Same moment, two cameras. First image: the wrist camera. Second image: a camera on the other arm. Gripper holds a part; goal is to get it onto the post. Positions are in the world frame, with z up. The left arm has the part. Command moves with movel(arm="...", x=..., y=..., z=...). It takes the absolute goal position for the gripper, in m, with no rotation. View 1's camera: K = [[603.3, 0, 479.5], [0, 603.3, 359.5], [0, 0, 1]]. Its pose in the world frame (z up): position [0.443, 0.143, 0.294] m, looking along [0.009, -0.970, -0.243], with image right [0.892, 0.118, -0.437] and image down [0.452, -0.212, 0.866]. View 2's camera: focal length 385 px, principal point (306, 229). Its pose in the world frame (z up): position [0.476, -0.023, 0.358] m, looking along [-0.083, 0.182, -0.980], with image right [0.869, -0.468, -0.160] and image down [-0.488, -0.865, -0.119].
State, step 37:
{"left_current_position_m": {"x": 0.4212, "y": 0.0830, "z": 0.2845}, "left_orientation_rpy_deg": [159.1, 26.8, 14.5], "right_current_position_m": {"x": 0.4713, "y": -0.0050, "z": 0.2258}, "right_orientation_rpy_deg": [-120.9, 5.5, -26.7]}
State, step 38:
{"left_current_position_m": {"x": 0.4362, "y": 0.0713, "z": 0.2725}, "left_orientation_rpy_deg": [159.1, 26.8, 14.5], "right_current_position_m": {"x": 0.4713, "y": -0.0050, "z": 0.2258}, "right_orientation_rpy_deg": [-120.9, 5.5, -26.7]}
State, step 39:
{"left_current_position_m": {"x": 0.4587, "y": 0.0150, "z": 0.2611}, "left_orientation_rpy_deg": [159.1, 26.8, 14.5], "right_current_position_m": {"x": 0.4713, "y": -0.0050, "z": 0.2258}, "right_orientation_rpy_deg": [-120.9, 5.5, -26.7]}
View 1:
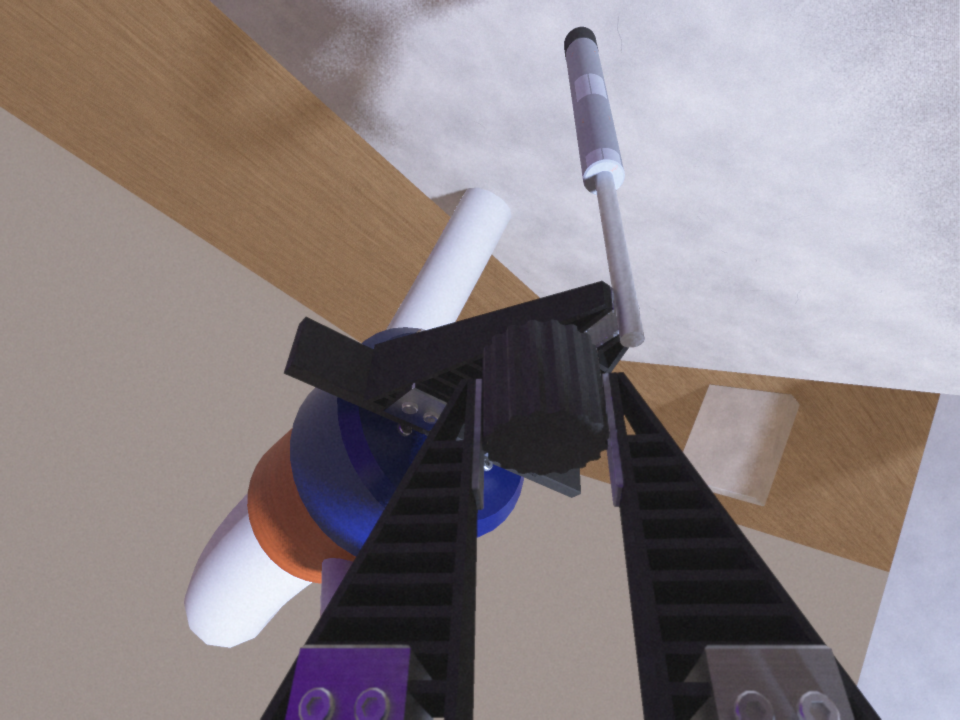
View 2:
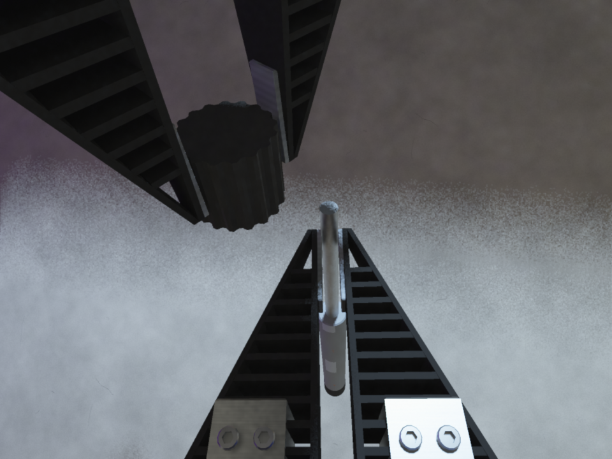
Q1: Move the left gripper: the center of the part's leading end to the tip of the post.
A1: movel(arm="left", x=0.4790, y=0.0036, z=0.2424)

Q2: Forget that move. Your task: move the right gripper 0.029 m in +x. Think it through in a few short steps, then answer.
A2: Now at {"x": 0.4713, "y": -0.0050, "z": 0.2258}
Move by {"x": 0.0290, "y": 0.0000, "z": 0.0000}
x: 0.4713 + 0.0290 = 0.5003
y: -0.0050 + 0.0000 = -0.0050
z: 0.2258 + 0.0000 = 0.2258
=> movel(arm="right", x=0.5003, y=-0.0050, z=0.2258)

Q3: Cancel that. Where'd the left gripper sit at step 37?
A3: {"x": 0.4212, "y": 0.0830, "z": 0.2845}
